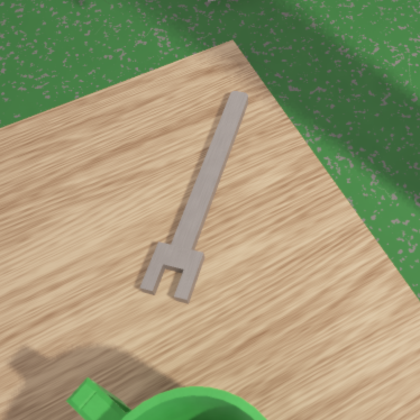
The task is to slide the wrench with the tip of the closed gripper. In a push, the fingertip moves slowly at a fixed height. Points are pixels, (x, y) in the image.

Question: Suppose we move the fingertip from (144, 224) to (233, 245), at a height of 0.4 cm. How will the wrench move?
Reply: It slides, and turns counterclockwise by about 30° (seen from above).
